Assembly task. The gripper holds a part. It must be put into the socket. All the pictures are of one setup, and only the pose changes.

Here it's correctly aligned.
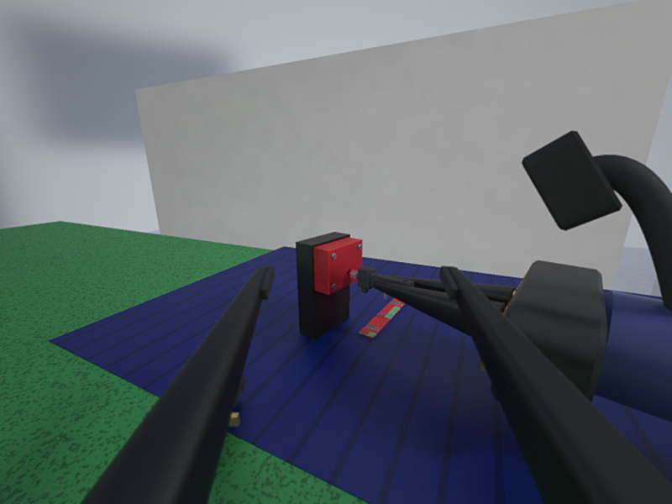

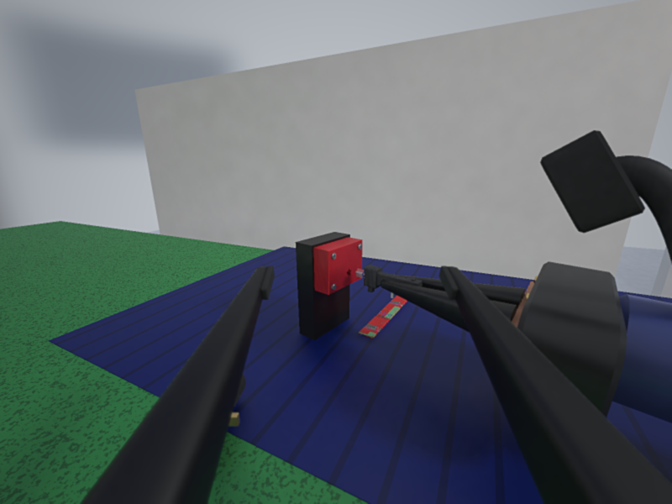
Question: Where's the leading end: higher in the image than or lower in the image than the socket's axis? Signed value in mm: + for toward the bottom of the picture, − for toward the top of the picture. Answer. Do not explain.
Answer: -2.1
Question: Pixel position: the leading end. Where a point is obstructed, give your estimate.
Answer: (357, 272)
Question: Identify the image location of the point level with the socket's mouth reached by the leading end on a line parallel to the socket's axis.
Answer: (349, 270)
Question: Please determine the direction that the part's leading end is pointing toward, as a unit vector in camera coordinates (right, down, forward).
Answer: [-0.78, -0.18, 0.60]

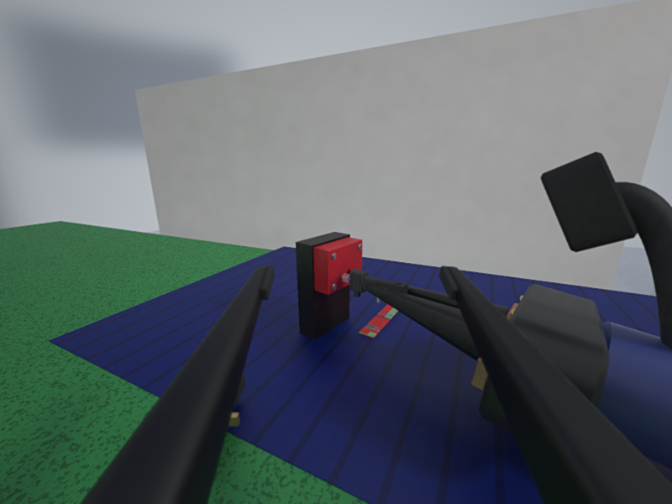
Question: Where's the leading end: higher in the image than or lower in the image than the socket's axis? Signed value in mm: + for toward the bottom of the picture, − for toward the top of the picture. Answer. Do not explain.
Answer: 4.9
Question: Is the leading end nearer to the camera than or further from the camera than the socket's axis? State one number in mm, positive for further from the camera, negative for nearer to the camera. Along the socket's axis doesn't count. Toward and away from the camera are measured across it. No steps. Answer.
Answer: -9.8
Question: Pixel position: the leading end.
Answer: (343, 277)
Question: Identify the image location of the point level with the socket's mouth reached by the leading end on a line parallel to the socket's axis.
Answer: (341, 276)
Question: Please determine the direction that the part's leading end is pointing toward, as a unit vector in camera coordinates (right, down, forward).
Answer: [-0.79, -0.15, 0.60]

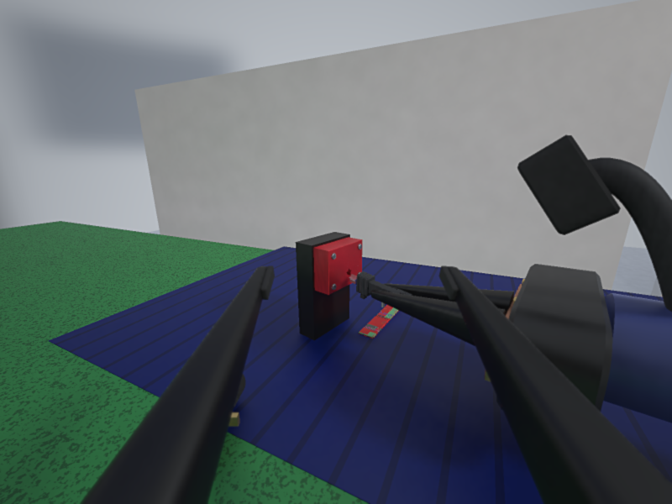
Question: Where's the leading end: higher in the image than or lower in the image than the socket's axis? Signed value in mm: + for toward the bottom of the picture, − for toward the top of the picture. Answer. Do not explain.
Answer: 3.7
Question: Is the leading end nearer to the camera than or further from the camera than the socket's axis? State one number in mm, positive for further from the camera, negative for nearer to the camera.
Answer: -1.0
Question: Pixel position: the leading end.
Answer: (351, 277)
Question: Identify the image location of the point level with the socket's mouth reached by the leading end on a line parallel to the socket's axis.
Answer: (347, 276)
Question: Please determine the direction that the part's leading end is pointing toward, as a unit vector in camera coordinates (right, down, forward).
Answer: [-0.72, -0.28, 0.64]

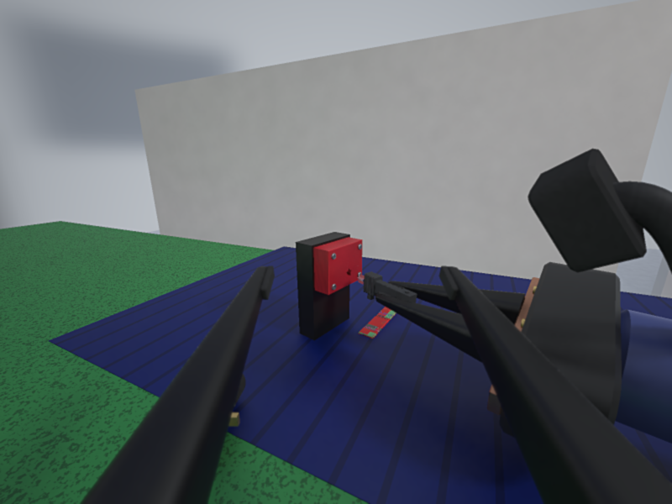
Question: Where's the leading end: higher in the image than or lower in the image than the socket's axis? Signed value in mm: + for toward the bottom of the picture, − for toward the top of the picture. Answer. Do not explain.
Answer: 2.1
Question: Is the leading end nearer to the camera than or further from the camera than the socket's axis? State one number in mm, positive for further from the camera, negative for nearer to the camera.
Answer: 3.5
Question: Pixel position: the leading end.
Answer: (360, 278)
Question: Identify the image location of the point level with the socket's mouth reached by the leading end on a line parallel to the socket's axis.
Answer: (350, 275)
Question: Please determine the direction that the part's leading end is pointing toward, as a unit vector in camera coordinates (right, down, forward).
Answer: [-0.61, -0.24, 0.75]

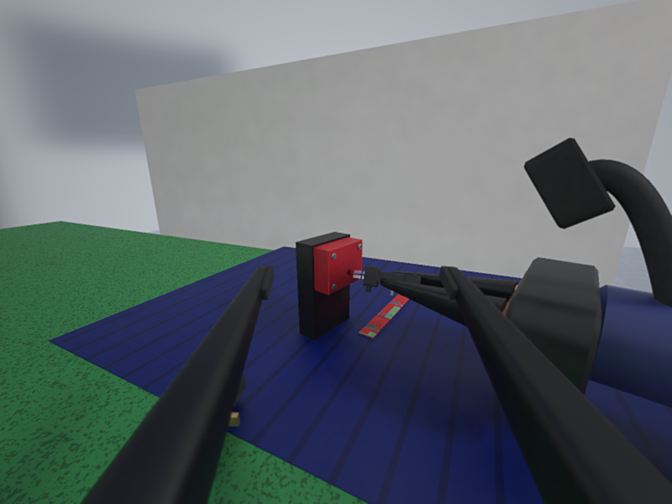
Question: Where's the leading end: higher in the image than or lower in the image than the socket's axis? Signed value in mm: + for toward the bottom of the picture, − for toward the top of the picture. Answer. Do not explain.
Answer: 0.2
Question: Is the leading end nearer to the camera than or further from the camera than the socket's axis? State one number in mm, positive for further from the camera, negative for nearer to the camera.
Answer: 3.3
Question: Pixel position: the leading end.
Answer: (354, 274)
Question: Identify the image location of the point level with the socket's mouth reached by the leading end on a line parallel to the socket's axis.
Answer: (350, 273)
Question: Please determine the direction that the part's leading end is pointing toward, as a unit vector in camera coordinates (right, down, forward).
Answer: [-0.94, -0.10, 0.32]

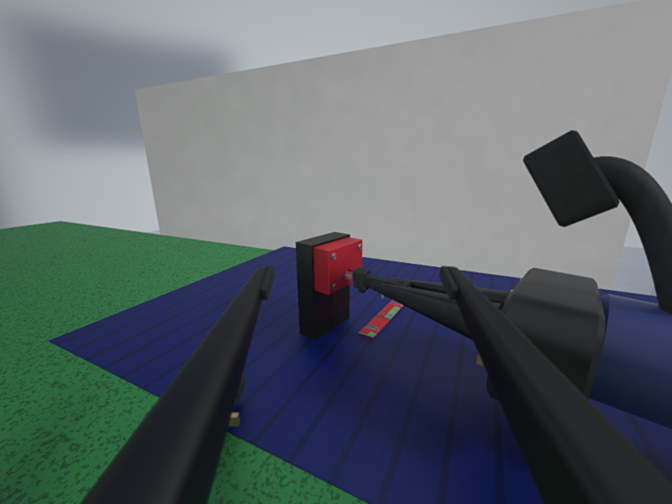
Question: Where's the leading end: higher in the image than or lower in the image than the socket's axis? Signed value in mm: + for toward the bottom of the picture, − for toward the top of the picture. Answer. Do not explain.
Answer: 2.2
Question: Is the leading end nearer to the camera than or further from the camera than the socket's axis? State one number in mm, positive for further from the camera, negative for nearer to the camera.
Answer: -4.7
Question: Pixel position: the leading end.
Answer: (346, 274)
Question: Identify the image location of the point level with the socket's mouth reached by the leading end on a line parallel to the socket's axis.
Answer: (345, 274)
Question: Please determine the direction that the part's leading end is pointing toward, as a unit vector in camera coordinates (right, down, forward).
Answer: [-0.80, -0.16, 0.57]

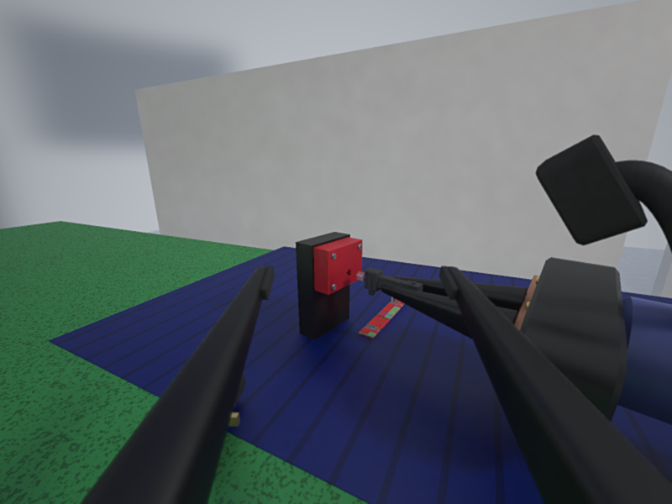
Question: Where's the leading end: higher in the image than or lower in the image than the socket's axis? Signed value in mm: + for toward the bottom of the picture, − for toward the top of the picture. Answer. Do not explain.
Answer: 0.0
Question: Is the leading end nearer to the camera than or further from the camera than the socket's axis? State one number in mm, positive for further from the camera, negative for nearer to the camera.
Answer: 0.0
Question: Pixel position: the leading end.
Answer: (358, 275)
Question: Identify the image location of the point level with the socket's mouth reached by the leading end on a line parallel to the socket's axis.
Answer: (348, 272)
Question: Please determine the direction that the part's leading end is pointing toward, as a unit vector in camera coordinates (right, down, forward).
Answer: [-0.77, -0.18, 0.61]
